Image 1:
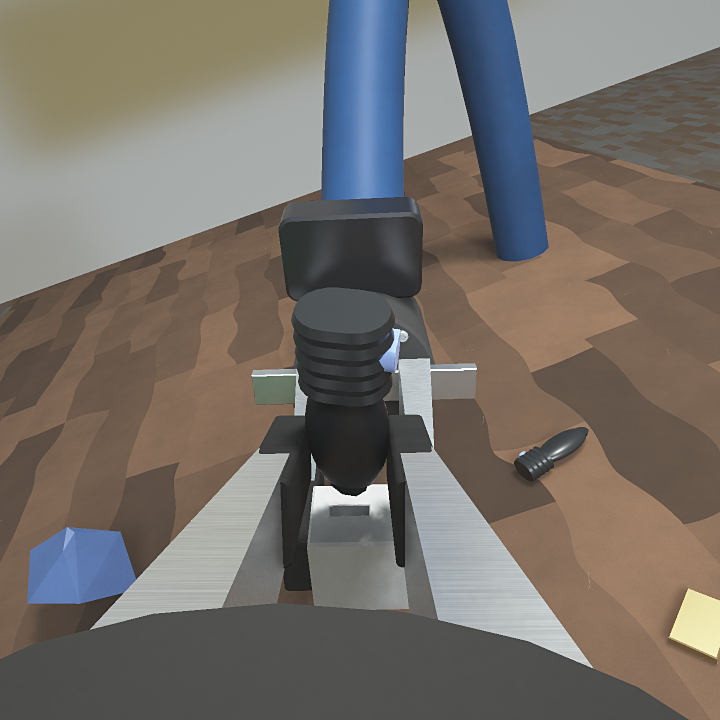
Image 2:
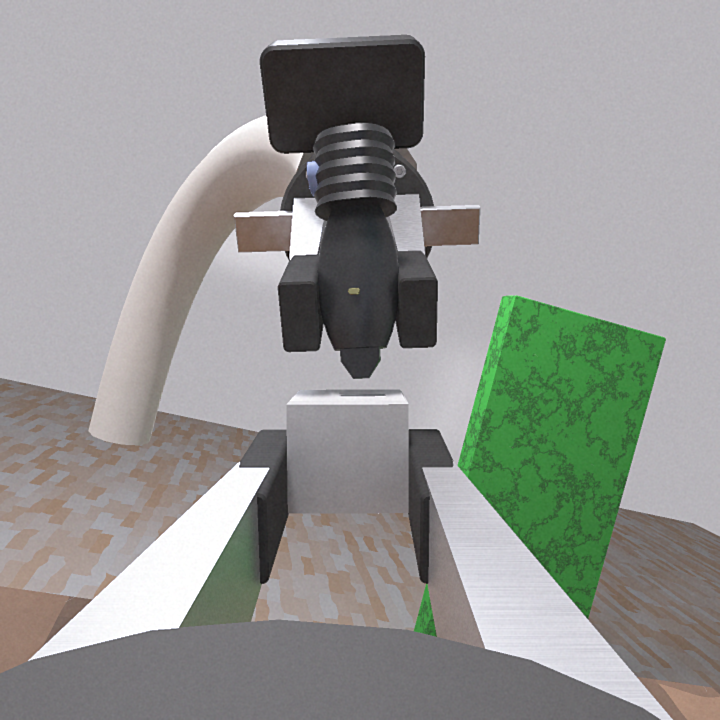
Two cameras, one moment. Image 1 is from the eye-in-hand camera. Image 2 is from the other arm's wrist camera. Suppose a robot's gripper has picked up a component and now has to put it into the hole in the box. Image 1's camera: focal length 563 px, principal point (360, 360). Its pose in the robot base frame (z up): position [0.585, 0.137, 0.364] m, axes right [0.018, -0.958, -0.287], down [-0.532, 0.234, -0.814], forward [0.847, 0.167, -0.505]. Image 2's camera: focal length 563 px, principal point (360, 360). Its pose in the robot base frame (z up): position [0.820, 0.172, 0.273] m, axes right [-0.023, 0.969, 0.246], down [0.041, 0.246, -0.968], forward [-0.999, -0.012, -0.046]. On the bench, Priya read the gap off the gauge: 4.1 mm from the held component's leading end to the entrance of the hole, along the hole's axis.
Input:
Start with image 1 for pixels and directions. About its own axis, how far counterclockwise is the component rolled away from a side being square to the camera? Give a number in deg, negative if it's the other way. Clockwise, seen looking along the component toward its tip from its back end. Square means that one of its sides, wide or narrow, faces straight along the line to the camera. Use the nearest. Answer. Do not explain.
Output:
-13
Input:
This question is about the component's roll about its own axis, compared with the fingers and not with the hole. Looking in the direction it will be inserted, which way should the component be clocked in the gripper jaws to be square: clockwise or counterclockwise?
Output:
Counterclockwise
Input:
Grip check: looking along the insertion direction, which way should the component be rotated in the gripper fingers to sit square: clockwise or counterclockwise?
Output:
Counterclockwise
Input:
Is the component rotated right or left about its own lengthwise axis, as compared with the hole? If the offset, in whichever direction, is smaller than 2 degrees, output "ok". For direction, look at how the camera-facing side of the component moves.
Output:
Left
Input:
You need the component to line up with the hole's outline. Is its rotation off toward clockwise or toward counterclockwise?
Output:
It's off toward clockwise.
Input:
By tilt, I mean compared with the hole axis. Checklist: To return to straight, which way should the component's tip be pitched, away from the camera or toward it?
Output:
The tip should be pitched 11° toward the camera.
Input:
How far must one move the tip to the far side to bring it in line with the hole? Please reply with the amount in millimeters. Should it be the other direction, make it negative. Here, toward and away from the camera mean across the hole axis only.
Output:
-2
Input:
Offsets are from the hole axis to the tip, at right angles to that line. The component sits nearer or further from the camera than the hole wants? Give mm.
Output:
Further, 2 mm.
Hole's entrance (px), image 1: (349, 510)
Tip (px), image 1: (349, 493)
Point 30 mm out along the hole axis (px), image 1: (343, 416)
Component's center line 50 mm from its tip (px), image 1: (344, 345)
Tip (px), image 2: (361, 378)
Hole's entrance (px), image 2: (362, 395)
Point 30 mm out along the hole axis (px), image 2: (361, 267)
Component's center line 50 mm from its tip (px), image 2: (354, 174)
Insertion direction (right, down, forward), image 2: [0.01, 1.00, 0.07]
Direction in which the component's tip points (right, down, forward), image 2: [0.03, 0.99, -0.12]
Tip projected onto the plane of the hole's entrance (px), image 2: (361, 396)
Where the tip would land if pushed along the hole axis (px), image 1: (350, 505)
